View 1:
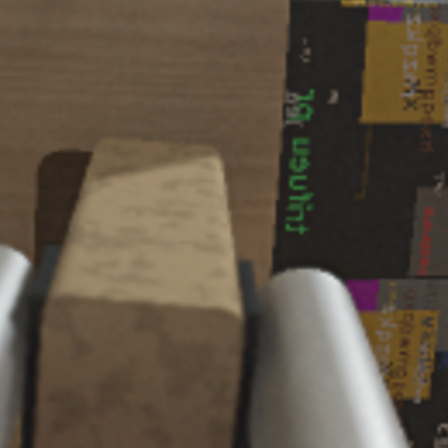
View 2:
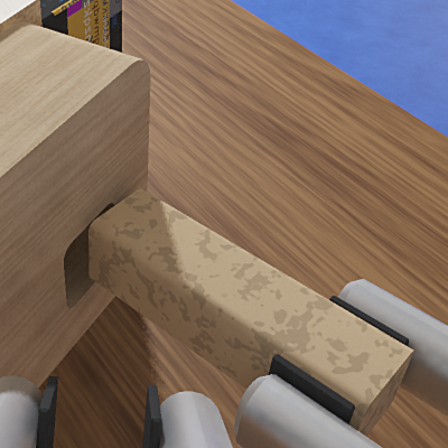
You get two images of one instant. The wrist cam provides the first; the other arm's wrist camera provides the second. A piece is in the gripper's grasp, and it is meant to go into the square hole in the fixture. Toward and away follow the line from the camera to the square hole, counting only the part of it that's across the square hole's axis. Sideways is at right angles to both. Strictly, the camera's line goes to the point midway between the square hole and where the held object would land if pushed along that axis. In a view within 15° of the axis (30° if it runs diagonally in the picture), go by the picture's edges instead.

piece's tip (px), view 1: (153, 203)
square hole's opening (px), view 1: (106, 220)
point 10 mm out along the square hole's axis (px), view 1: (115, 242)
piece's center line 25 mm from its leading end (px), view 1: (148, 260)
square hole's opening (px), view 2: (91, 255)
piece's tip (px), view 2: (116, 233)
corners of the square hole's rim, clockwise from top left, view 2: (115, 197), (115, 259), (67, 314), (62, 251)
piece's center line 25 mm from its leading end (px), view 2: (208, 293)
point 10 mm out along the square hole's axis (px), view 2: (130, 274)
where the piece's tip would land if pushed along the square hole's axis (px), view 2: (105, 229)
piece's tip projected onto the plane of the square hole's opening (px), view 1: (150, 198)
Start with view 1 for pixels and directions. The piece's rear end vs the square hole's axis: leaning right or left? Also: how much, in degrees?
9° left
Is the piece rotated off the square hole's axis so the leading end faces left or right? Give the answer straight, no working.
right
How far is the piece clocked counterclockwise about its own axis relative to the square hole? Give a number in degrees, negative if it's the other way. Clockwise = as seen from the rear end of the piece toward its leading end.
-2
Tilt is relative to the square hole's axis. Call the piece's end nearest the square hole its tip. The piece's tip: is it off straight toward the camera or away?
Away, by 5°.
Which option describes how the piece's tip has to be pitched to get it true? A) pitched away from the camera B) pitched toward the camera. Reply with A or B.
B
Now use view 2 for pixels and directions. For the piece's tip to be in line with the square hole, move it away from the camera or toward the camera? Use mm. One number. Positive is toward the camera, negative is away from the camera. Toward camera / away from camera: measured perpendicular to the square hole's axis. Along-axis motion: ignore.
1.2
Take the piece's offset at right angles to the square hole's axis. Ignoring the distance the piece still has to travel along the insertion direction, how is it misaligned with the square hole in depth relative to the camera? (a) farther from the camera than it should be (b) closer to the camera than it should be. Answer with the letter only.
a
